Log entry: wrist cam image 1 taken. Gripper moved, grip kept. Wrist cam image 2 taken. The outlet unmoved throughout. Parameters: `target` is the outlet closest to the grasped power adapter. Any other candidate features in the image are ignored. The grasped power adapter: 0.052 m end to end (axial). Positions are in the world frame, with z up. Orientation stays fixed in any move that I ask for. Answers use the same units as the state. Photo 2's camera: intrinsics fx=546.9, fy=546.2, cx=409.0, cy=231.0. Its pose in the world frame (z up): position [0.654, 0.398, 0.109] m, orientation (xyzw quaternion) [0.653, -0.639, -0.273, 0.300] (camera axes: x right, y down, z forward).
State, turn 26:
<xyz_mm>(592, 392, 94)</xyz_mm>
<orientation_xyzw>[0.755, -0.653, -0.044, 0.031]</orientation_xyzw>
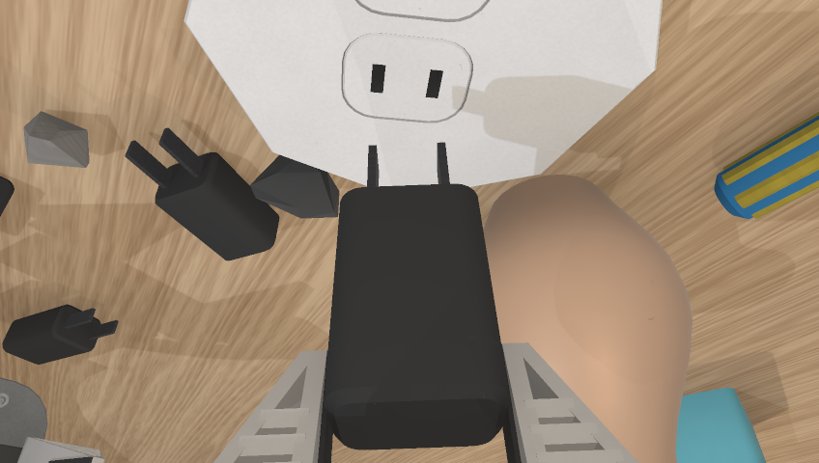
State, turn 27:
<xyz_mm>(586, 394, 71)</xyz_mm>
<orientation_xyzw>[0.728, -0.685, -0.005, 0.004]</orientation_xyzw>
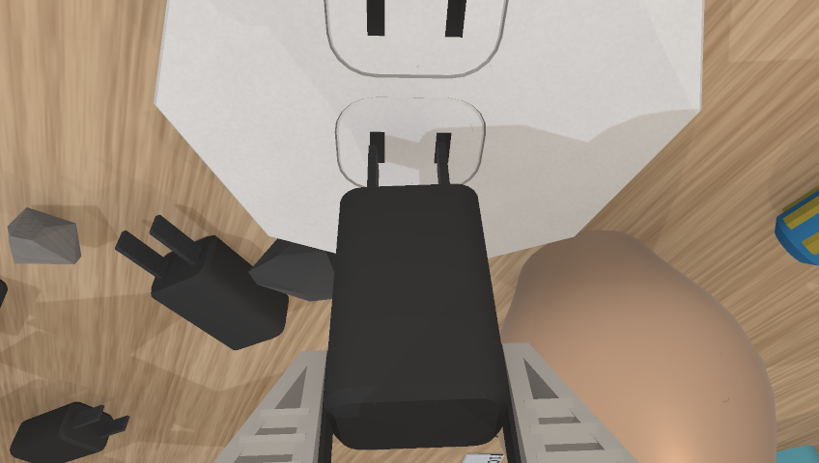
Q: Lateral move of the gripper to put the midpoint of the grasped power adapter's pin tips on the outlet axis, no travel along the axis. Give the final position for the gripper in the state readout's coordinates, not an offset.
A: (585, 393, 71)
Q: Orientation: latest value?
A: [0.728, -0.685, -0.005, 0.004]
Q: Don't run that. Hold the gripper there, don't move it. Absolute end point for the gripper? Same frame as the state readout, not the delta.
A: (586, 394, 71)
